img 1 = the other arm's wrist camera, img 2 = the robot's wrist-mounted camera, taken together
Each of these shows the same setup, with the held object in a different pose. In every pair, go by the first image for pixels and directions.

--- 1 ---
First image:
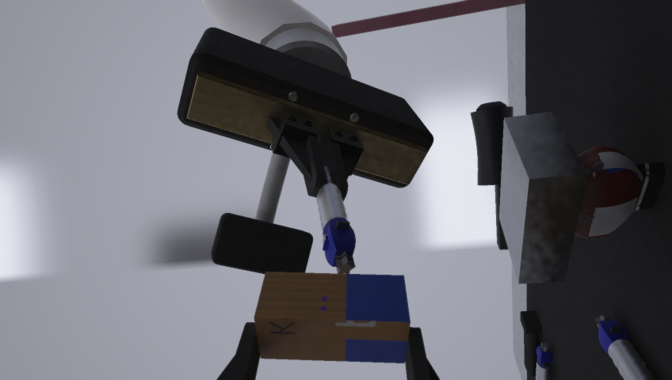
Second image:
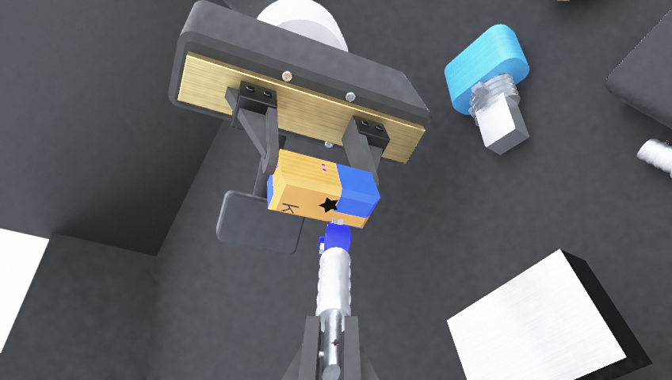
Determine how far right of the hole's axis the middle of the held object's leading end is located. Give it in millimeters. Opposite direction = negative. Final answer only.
2.0

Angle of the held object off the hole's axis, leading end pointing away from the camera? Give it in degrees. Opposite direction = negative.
0

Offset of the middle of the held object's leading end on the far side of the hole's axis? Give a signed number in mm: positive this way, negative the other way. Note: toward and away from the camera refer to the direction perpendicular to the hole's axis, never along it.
-1.1
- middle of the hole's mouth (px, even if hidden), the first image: (338, 291)

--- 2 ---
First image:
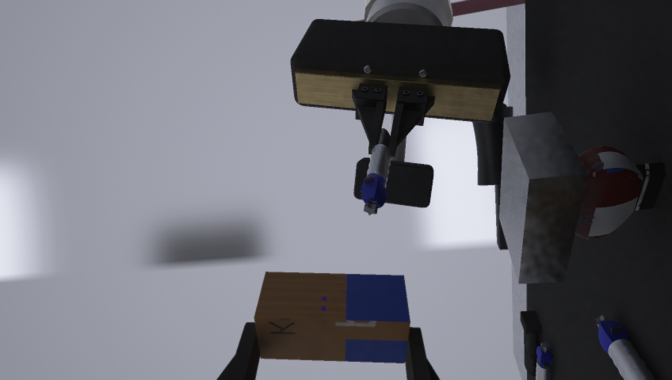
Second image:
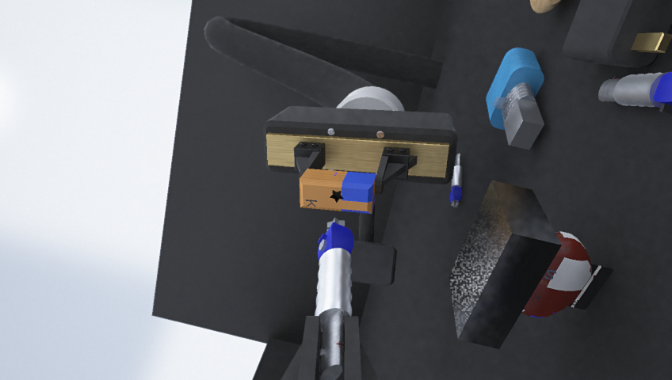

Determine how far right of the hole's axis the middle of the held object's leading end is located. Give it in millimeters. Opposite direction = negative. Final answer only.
12.2

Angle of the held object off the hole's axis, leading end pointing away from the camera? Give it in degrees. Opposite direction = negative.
12

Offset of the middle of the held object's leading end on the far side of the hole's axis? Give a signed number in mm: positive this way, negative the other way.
19.0
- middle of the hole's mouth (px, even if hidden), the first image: (338, 291)

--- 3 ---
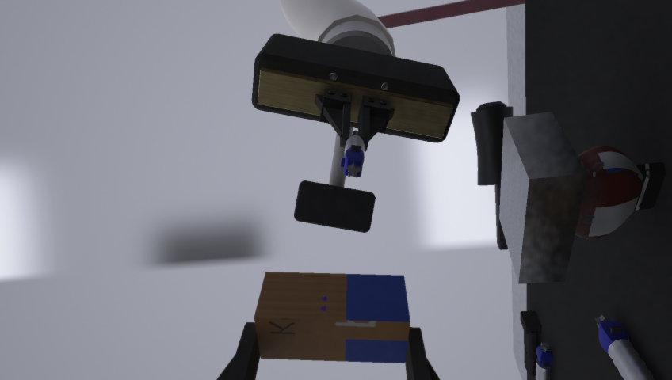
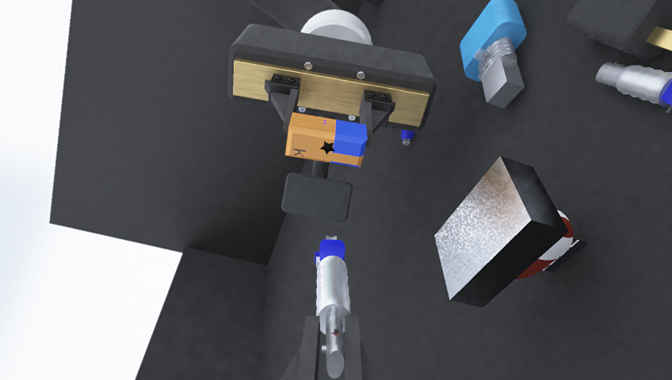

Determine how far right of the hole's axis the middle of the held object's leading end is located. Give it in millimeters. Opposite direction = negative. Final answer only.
4.3

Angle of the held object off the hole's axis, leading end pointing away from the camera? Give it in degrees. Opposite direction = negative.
-11

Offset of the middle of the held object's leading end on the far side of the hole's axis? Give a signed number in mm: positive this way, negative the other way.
-1.9
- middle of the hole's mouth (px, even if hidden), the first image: (338, 291)

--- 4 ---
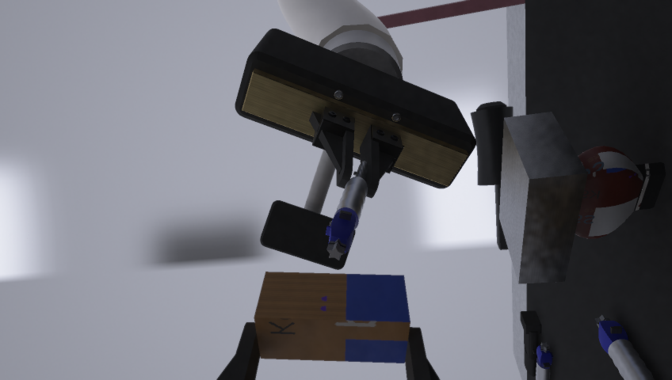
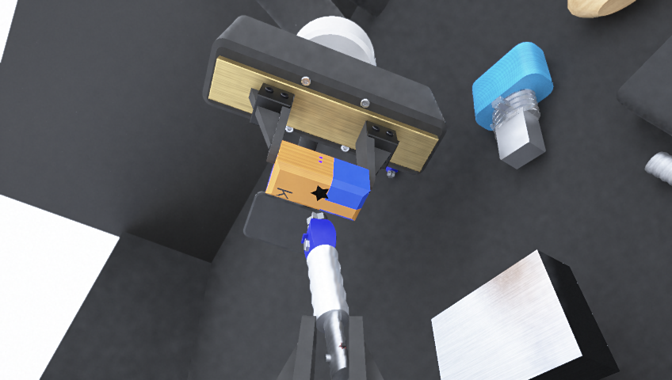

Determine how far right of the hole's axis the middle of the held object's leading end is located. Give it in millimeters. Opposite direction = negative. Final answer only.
-1.8

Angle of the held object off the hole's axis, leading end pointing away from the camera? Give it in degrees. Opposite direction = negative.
1

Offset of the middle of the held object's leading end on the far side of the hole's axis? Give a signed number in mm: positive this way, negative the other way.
4.0
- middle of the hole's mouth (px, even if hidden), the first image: (338, 291)
